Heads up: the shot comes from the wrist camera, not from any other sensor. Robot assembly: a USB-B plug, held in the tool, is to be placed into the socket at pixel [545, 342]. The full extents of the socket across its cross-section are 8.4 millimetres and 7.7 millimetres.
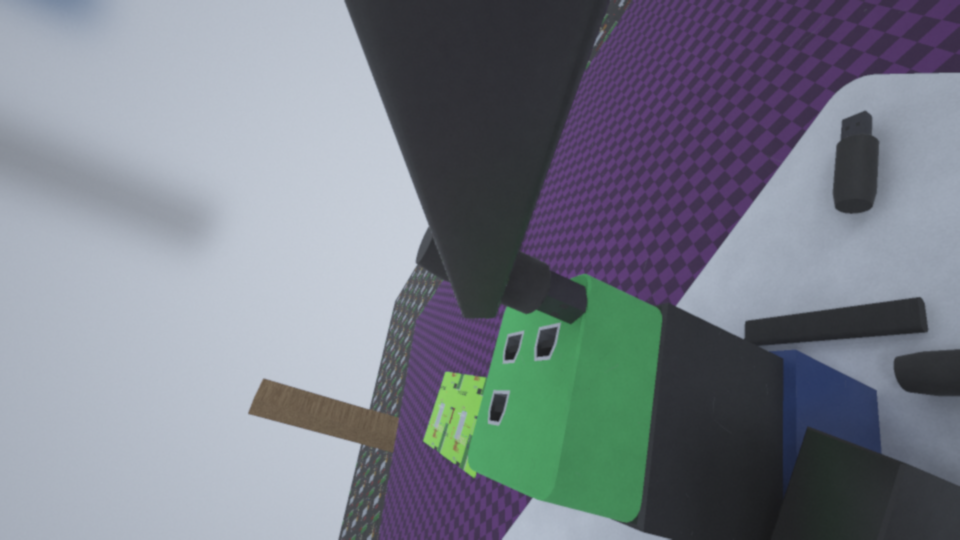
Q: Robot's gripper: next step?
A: Turn the USB-B plug 25.6 degrees clockwise, as seen from its tail end. Move the USB-B plug 11.3 mm toward the bottom of the picture and 7.9 mm further from the camera. Then push it straight in.
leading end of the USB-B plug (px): (577, 307)
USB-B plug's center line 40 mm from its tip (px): (428, 241)
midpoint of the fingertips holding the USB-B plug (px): (479, 281)
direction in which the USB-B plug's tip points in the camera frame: [0.87, 0.38, 0.31]
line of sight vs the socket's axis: 60.3 degrees
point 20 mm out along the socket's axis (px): (479, 315)

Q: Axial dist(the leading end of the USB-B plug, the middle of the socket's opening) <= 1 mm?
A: yes
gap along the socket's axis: 0.1 mm
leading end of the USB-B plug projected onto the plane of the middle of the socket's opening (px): (577, 307)
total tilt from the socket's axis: 0.0 degrees
